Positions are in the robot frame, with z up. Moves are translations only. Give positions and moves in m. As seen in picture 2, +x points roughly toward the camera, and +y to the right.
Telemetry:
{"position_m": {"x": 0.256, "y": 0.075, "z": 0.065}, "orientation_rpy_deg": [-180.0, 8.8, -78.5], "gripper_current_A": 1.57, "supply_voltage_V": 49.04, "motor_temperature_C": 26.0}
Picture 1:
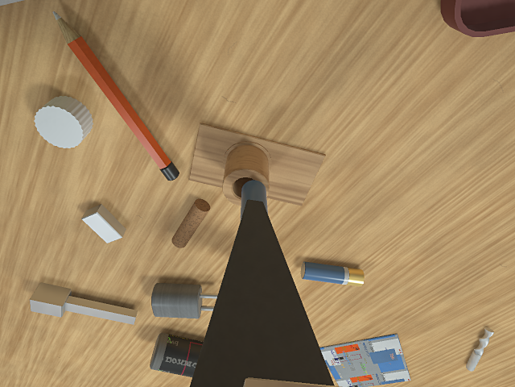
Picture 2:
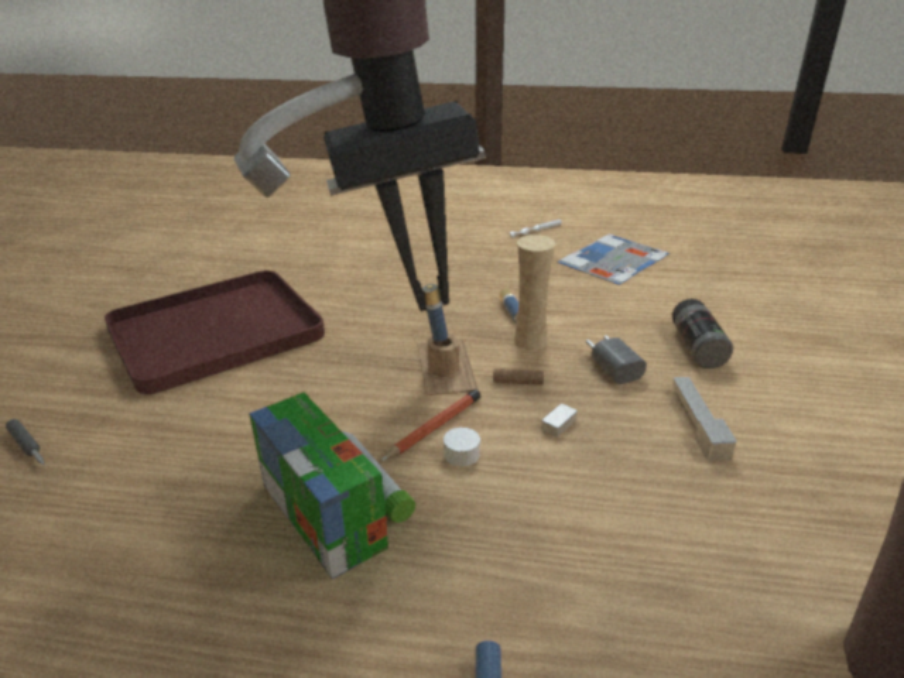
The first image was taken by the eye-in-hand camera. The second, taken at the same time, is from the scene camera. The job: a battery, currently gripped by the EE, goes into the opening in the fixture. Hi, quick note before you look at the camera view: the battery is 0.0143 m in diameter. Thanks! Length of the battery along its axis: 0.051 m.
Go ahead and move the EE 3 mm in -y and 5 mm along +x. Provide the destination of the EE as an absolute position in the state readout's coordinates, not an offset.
{"x": 0.261, "y": 0.072, "z": 0.065}
